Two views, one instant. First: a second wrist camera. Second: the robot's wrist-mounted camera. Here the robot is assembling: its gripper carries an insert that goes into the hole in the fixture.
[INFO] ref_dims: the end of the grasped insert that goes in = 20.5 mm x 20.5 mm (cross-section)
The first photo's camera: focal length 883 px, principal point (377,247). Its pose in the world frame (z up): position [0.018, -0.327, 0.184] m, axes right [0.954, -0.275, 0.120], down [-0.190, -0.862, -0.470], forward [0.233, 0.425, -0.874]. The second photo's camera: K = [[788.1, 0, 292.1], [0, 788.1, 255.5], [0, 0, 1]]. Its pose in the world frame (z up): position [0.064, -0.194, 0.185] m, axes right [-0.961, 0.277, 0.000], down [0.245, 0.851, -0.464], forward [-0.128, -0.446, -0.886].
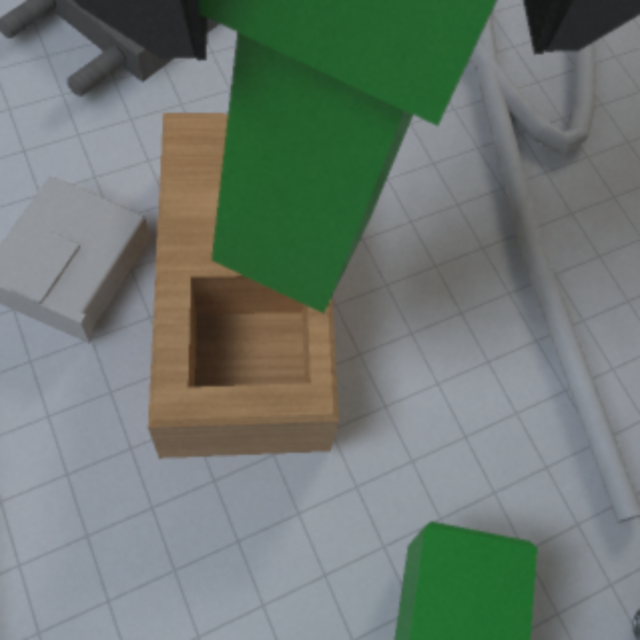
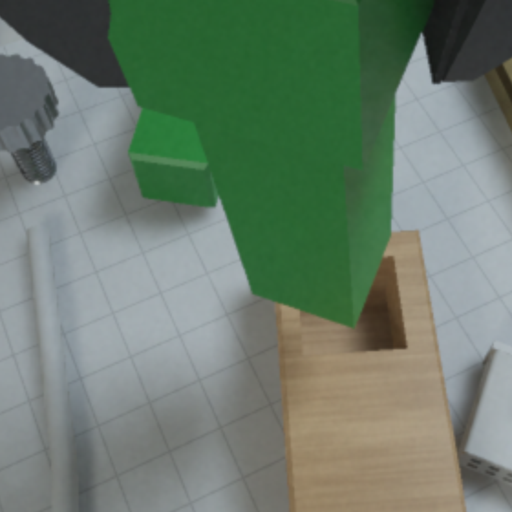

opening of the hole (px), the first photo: (249,329)
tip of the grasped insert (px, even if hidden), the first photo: (292,242)
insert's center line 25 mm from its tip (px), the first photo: (314,161)
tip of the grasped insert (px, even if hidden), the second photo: (322,267)
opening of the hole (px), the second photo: (349,304)
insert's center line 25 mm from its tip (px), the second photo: (313,199)
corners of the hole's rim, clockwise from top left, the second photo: (295,262), (393,256), (407,348), (303,355)
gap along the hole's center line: 27.7 mm
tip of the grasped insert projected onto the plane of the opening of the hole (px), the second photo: (318,323)
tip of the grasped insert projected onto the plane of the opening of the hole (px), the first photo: (287,308)
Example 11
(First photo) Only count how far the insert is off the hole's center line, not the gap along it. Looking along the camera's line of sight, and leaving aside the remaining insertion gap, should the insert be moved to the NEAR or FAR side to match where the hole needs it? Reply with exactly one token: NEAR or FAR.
NEAR
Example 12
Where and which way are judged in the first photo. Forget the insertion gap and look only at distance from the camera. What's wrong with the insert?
Too far from the camera.
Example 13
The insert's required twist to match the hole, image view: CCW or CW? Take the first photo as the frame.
CCW
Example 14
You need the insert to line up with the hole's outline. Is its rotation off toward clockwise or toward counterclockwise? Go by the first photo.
It's off toward clockwise.
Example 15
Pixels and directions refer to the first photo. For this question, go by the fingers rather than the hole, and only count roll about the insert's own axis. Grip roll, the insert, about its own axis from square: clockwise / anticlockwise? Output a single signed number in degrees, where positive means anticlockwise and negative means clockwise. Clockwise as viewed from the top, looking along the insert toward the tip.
-26
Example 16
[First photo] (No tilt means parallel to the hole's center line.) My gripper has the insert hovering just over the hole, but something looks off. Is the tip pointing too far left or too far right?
Too far left.
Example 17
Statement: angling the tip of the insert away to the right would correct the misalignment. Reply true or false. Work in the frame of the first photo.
true
